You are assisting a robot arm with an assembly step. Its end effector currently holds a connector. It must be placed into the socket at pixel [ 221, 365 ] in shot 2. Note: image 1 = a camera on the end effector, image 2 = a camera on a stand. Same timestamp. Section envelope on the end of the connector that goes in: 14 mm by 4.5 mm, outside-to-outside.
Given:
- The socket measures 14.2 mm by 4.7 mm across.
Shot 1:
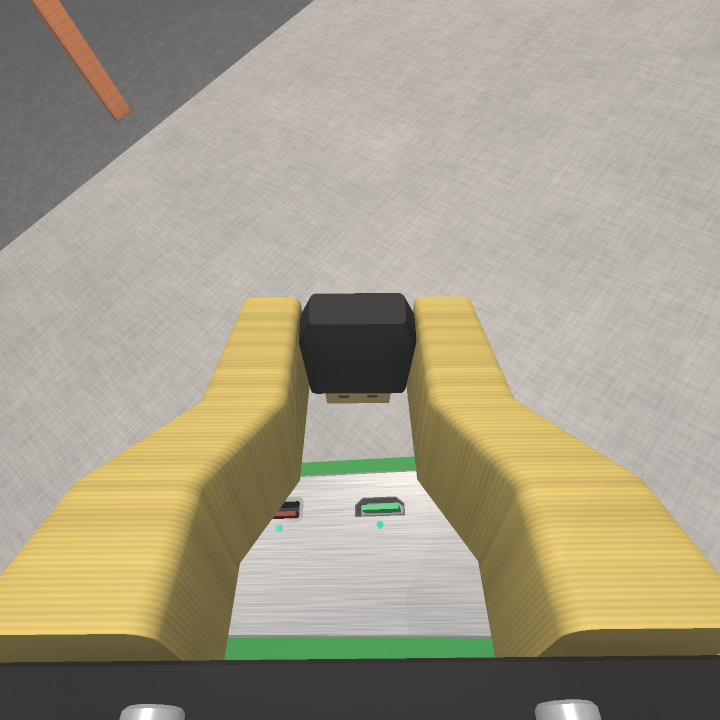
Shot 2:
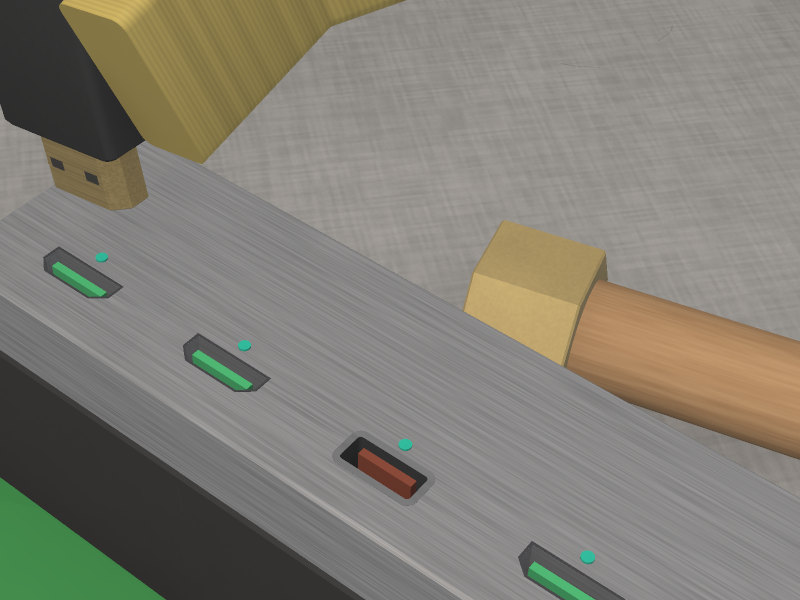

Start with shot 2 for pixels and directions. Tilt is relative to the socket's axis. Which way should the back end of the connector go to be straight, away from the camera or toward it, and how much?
Toward the camera, 7 degrees.
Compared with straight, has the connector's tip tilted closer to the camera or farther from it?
Closer to the camera.
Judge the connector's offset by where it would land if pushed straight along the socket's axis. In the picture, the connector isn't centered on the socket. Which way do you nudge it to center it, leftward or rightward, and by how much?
Rightward, 14.2 mm
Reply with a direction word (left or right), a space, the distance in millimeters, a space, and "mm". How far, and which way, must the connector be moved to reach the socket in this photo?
right 14.2 mm
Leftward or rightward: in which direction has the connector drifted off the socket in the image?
Leftward
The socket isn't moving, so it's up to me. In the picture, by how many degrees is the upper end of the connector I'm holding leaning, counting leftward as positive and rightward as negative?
6°
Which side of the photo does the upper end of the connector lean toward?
The left.
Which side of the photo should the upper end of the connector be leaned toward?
The right.
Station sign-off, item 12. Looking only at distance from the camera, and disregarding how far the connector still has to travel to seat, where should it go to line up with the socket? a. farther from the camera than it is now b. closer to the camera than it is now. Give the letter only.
a
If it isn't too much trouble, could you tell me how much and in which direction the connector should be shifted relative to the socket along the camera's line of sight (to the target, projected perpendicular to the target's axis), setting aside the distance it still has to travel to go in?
10.7 mm away from the camera
